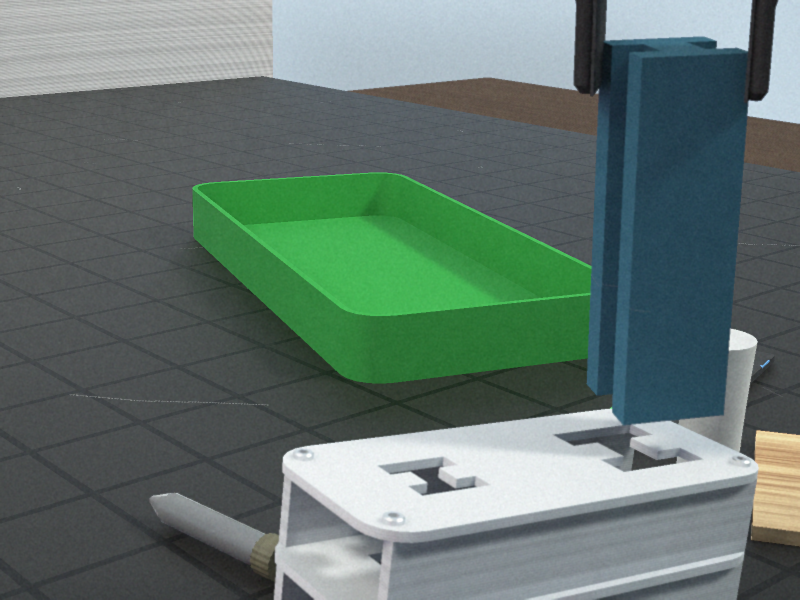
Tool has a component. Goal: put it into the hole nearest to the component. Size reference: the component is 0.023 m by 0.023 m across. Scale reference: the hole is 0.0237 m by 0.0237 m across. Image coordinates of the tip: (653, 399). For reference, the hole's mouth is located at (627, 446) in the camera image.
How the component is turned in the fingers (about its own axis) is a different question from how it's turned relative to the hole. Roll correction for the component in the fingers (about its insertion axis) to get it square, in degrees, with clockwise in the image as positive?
28°
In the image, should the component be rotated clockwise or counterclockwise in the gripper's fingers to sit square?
clockwise
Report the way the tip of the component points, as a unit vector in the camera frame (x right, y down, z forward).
[0.01, 0.94, 0.33]
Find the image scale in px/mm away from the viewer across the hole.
1.4
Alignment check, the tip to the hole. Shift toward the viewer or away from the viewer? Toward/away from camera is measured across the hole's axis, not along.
toward
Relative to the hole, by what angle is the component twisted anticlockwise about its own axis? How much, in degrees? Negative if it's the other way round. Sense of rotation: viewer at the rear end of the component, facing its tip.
-21
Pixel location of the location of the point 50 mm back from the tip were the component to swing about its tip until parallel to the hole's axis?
(686, 176)
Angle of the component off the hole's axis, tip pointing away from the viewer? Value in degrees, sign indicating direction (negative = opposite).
+7
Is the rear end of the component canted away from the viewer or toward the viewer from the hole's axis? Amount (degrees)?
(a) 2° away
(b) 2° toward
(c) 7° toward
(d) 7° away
c
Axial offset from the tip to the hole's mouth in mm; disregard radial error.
10.3 mm
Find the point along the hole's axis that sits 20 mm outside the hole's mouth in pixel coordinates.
(640, 360)
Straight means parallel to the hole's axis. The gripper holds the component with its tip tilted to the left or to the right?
The tip is tilted to the right.
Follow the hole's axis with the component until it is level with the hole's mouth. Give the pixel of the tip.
(646, 442)
